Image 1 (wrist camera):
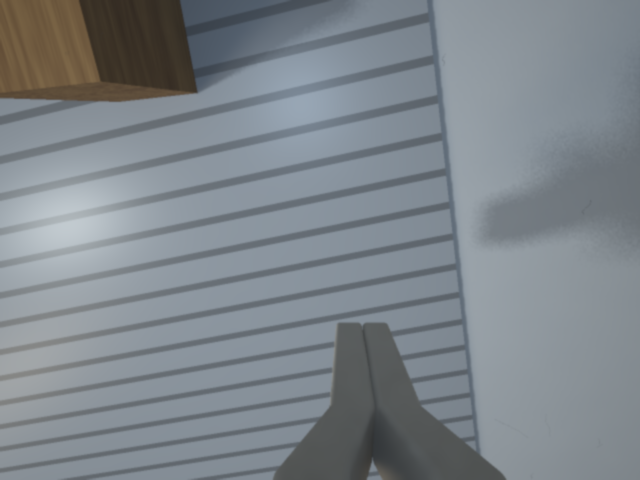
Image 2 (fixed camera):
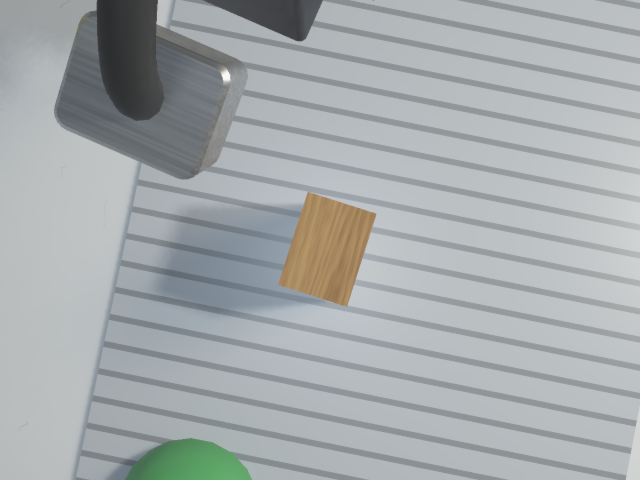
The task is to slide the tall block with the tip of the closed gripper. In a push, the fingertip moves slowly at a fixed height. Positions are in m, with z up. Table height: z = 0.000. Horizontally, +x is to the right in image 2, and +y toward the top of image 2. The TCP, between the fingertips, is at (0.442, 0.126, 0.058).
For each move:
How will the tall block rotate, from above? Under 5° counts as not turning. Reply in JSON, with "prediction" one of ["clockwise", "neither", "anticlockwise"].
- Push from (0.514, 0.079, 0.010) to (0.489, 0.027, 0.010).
{"prediction": "clockwise"}
